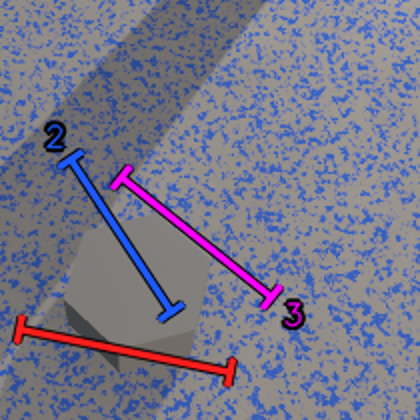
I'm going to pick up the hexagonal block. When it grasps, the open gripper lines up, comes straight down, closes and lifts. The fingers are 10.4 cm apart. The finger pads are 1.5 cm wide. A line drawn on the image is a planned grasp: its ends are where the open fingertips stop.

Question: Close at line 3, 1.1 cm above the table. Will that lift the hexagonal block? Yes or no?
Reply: No
